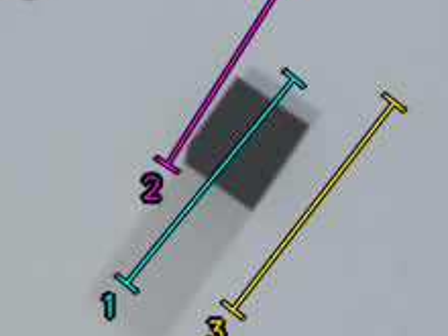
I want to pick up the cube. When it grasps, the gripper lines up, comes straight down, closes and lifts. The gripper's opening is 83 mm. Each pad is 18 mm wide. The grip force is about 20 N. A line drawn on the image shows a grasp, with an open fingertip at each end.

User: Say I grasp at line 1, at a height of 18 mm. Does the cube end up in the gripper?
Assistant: Yes
